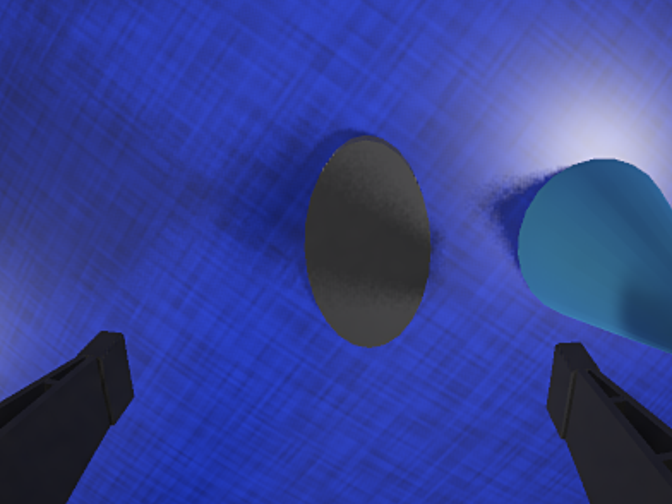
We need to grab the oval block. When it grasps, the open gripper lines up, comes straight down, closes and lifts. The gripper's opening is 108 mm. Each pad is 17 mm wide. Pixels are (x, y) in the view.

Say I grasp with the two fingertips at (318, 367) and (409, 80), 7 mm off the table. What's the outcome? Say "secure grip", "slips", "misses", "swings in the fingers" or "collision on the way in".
secure grip
